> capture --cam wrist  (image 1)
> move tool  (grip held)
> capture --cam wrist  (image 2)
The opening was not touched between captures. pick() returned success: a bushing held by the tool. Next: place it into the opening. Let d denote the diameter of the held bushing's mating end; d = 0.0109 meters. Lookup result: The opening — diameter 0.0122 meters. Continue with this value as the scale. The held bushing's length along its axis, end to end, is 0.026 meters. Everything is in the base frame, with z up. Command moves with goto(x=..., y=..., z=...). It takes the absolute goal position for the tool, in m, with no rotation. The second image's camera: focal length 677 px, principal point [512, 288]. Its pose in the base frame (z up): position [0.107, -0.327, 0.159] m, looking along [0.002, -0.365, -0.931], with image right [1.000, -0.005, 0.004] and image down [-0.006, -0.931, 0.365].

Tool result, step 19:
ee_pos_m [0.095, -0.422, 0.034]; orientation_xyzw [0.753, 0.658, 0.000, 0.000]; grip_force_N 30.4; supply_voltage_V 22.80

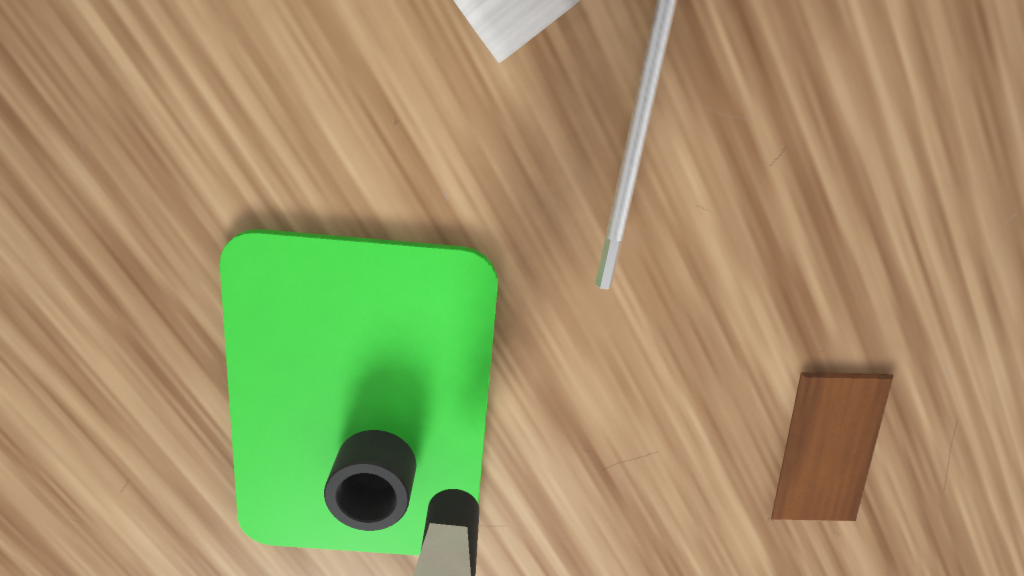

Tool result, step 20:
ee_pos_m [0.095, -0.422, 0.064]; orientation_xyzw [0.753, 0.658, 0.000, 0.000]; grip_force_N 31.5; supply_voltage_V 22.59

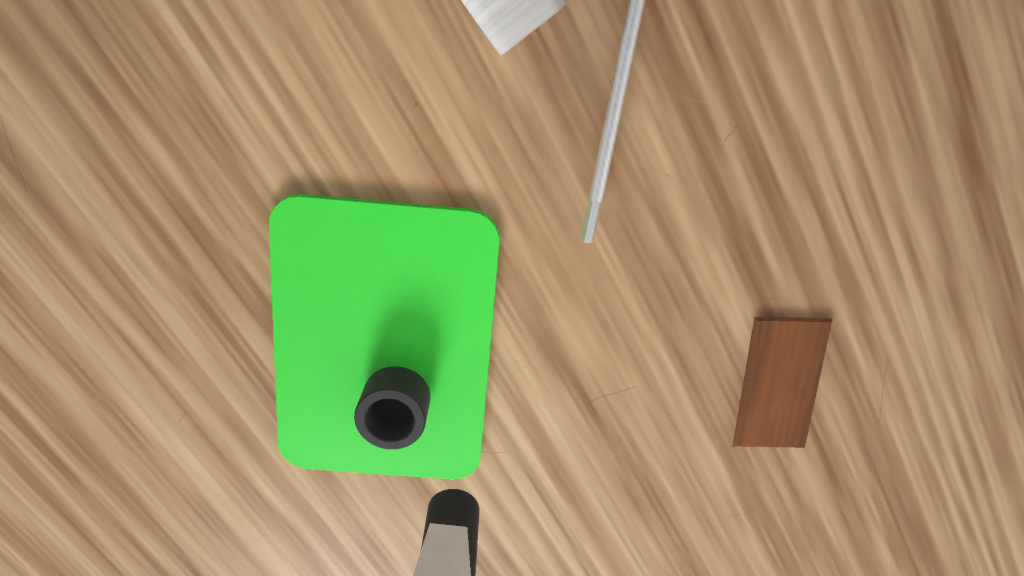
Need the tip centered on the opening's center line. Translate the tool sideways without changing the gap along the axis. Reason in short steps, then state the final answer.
Now at [0.095, -0.422, 0.064]
Move by [-0.018, 0.003, 0.000]
x: 0.095 - 0.018 = 0.077
y: -0.422 + 0.003 = -0.419
z: 0.064 + 0.000 = 0.064
So: goto(x=0.077, y=-0.419, z=0.064)
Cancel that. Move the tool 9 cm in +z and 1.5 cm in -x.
goto(x=0.080, y=-0.422, z=0.154)
